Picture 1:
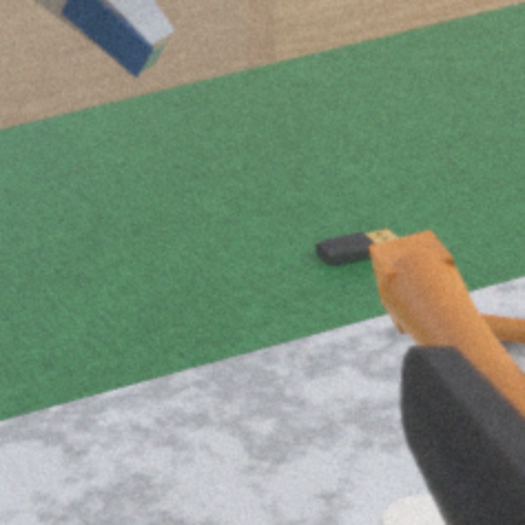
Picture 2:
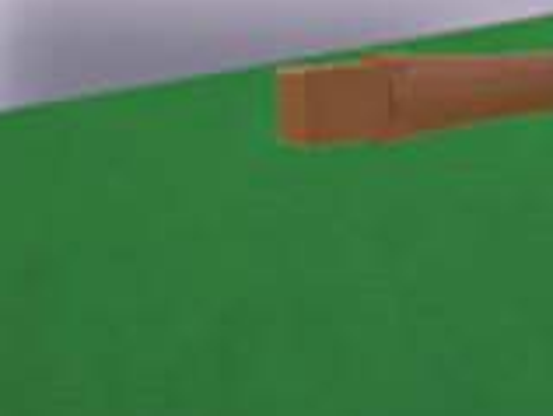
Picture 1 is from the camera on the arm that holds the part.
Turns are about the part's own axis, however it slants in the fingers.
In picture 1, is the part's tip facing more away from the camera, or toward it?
Away
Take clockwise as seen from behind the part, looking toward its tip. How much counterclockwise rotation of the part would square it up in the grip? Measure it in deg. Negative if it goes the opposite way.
-16
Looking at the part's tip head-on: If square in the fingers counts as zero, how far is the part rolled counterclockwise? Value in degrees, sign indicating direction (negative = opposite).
-16
